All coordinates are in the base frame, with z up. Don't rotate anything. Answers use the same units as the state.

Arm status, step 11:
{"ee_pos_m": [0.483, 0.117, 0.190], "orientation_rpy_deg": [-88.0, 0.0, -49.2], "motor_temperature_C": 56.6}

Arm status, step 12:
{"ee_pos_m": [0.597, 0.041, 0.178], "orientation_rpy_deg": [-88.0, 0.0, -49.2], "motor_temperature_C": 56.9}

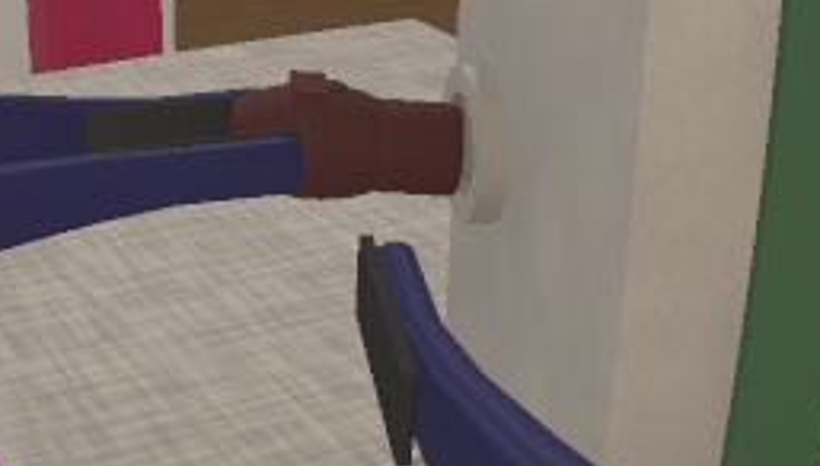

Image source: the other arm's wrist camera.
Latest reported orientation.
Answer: [-88.0, 0.0, -49.2]
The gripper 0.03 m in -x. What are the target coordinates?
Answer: [0.567, 0.041, 0.178]
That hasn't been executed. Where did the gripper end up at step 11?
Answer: [0.483, 0.117, 0.190]
